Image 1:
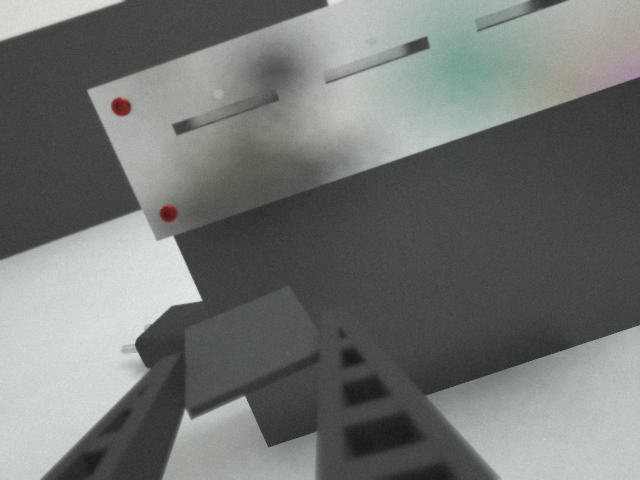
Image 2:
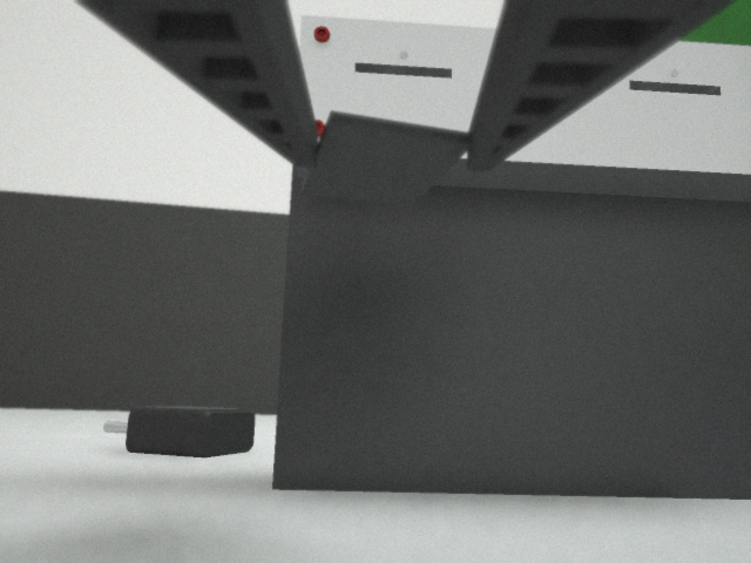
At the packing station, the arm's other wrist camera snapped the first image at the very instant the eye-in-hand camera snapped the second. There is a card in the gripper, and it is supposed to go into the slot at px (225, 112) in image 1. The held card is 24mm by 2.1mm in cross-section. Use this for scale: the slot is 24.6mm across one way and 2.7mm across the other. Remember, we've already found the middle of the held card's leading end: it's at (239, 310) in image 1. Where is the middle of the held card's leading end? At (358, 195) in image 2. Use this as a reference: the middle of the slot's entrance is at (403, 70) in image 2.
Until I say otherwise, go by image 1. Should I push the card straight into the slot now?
No. Tilt the card's back end 10.5° to the left and 4.3° toward the bottom of the picture, pivoting on its leading end. Shift the card 2 mm to the left and 41 mm toward the top of the picture. Then guide it straight in.

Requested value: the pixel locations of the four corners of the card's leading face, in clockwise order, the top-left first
(184, 328), (288, 285), (291, 293), (188, 336)

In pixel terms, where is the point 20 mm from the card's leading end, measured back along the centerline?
(251, 350)

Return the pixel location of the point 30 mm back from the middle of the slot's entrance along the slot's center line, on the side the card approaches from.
(207, 123)

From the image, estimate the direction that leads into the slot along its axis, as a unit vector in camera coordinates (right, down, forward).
[-0.08, -0.30, 0.95]

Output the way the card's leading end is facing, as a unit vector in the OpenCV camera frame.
[-0.26, -0.22, 0.94]

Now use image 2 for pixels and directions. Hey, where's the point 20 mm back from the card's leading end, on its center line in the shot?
(384, 157)

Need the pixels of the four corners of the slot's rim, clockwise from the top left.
(355, 62), (451, 68), (451, 78), (354, 72)

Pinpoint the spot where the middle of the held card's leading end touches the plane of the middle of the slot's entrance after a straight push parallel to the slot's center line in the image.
(355, 218)

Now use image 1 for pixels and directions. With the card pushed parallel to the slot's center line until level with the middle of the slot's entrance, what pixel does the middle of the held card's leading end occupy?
(244, 281)
